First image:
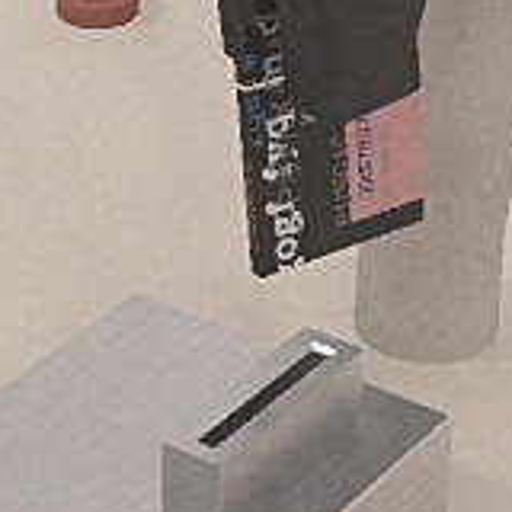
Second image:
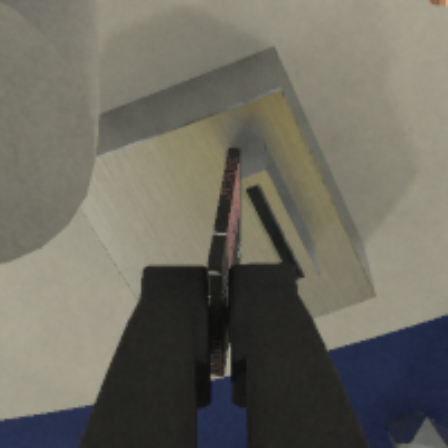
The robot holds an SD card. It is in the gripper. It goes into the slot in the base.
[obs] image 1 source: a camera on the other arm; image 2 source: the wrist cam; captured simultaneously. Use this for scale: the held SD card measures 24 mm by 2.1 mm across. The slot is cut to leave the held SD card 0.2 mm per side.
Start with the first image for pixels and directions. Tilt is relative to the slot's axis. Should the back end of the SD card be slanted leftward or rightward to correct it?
It should be slanted rightward.
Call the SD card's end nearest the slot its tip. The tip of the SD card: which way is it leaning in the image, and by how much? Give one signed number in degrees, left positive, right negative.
-5°
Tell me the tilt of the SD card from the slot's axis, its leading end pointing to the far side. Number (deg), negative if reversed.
-4
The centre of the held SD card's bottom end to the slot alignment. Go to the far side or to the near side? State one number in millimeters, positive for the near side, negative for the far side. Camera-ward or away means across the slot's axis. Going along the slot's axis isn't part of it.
15.6
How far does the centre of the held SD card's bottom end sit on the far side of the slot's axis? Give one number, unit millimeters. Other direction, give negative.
15.6
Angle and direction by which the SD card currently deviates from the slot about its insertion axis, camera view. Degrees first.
22° clockwise
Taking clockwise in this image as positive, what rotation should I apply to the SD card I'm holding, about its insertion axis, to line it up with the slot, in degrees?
-22°
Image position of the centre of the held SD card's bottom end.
(339, 247)
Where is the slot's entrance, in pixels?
(264, 393)
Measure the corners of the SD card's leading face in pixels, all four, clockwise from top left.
(251, 273), (414, 215), (424, 221), (261, 279)
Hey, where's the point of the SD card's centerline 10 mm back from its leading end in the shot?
(334, 172)
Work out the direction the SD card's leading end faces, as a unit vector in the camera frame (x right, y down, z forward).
[0.11, 0.88, 0.46]
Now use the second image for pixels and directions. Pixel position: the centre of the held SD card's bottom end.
(235, 203)
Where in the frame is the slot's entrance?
(274, 235)
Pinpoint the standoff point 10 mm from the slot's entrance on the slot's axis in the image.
(277, 265)
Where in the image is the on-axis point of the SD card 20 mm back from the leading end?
(224, 274)
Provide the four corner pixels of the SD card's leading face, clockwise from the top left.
(228, 147), (240, 147), (241, 254), (230, 253)
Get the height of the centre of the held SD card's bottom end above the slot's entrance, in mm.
11.3
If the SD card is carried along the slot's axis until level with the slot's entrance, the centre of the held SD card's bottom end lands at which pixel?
(234, 170)
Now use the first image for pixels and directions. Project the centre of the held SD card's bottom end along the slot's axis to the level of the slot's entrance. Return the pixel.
(336, 325)
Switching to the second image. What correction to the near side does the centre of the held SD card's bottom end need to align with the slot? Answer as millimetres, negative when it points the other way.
-16.2
